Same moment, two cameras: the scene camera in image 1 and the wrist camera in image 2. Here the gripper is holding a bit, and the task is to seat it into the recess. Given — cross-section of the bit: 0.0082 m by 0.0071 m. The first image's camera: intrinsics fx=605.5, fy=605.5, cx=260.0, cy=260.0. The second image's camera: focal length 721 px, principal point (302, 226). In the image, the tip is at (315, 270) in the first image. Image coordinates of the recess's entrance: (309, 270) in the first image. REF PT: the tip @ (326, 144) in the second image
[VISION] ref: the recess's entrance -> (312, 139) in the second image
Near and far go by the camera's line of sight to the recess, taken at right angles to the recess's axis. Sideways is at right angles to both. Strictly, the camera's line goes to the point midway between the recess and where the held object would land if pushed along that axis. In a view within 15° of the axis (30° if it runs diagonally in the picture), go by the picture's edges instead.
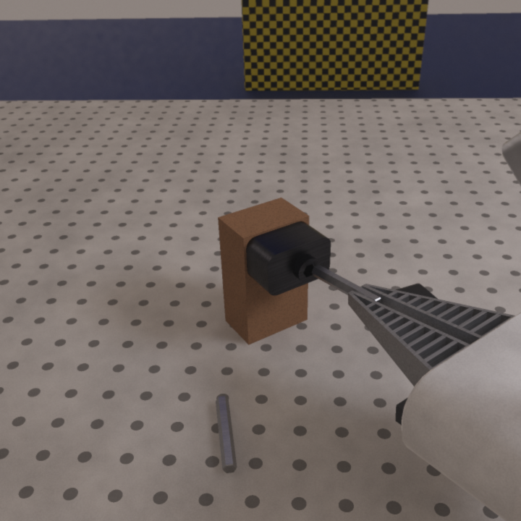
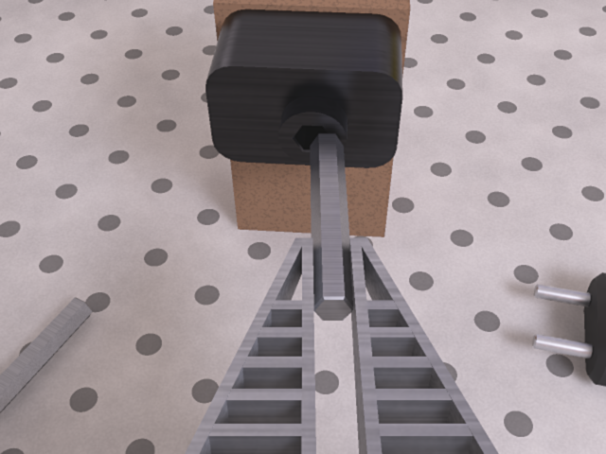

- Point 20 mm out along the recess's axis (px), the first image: (329, 285)
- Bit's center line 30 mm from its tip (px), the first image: (349, 288)
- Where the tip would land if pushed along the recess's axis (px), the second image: (327, 140)
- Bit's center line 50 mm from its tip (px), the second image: (332, 296)
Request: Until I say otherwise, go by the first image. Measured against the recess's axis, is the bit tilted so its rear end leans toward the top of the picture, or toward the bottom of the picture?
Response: Up
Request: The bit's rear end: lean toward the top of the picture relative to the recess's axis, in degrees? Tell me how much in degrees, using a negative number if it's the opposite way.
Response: 6
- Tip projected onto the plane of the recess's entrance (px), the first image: (314, 268)
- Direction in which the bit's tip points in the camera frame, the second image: [0.00, -0.68, 0.73]
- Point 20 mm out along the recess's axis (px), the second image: (306, 195)
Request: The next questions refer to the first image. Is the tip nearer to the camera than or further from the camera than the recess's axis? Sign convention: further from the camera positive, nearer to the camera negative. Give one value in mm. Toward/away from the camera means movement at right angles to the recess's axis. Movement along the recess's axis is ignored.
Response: 2.5
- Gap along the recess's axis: 1.8 mm
